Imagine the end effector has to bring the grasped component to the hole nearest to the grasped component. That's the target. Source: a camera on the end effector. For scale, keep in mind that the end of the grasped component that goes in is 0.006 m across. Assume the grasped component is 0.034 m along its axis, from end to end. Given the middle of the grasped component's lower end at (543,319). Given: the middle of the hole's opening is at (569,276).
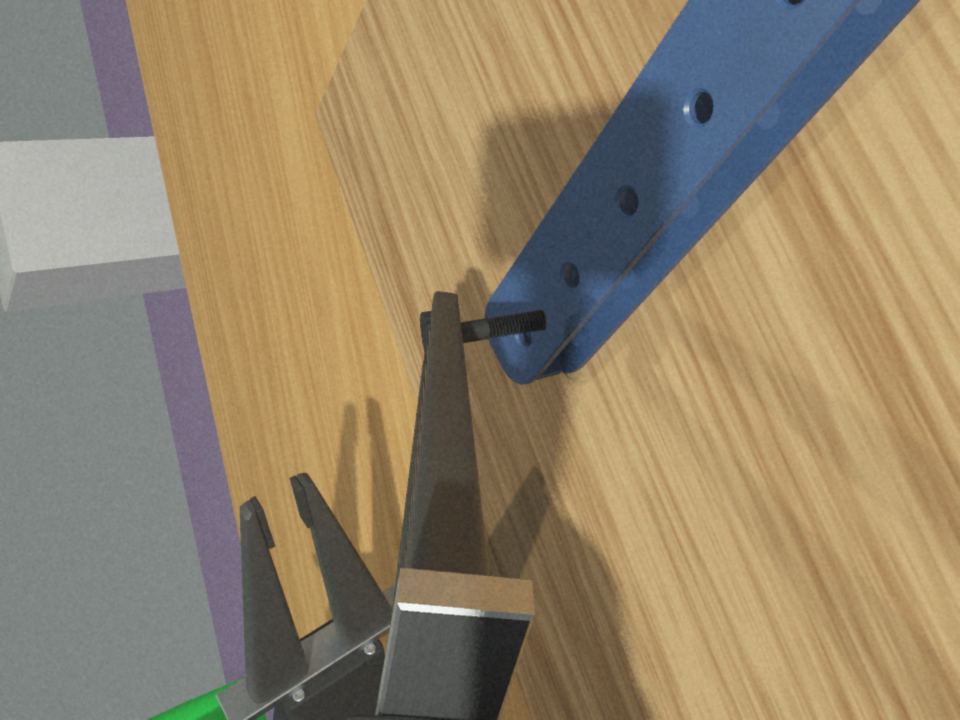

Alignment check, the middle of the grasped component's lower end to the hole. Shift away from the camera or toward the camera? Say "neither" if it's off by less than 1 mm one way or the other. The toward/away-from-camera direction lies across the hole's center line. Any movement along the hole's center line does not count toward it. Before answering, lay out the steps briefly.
Leading end at (543,319), hole at (569,276)
Gap along the axis ≈ 14.4 mm
Pushed straight in, it lands at (582,311)
Its miss has a component of 7.0 px toward the camera
Scale that way ≈ 2.23 px/mm
Offset = 7.0 / 2.23 = 3.1 mm
So: away
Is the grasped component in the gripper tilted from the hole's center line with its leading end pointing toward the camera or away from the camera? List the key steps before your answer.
If it were straight, the grasped component would be seen about 53° from end-on
It's seen about 73° from end-on
Its rear end leans 73 - 53 = 20° away from the camera, so its leading end points toward the camera
So: toward
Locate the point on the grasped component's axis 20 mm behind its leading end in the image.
(474,330)
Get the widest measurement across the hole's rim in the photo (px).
25
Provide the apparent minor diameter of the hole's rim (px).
16
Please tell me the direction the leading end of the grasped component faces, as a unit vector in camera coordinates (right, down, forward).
[0.96, -0.16, 0.22]
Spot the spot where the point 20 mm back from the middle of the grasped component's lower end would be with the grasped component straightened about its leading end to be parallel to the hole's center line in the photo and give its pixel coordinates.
(484,331)
